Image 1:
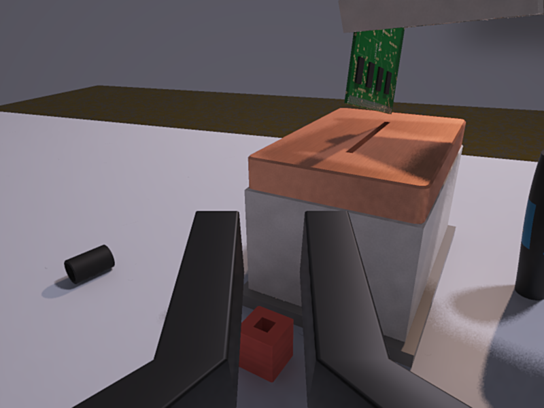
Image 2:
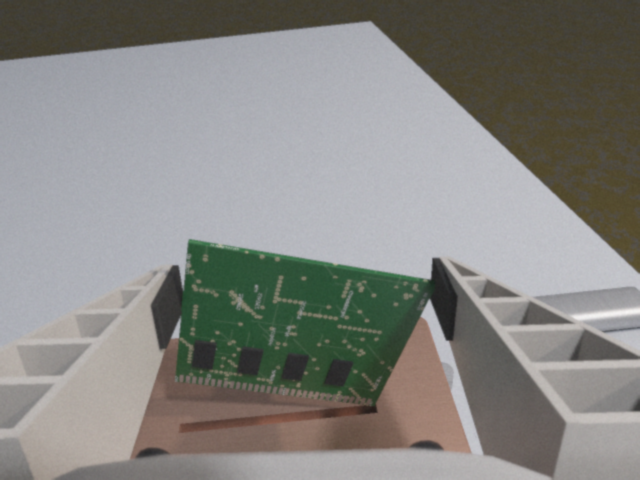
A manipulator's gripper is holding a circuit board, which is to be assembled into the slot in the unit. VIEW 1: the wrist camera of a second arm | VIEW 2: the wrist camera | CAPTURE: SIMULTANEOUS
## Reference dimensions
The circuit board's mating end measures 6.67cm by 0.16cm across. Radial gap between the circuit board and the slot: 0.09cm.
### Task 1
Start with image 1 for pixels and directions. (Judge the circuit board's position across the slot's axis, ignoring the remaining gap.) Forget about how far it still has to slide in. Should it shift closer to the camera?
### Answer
Yes
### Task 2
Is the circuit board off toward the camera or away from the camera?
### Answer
away from the camera
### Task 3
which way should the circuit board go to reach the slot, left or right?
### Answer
right
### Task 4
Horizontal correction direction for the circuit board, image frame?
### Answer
right
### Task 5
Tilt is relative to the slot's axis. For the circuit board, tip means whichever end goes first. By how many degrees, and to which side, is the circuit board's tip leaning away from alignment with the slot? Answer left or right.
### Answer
3 degrees, left
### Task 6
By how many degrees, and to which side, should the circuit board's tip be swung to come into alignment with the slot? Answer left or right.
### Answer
3 degrees, right
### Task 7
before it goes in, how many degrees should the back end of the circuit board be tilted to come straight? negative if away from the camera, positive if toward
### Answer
+15°
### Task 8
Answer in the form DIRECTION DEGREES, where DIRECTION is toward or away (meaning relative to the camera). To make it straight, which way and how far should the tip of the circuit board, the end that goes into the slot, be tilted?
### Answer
away 15
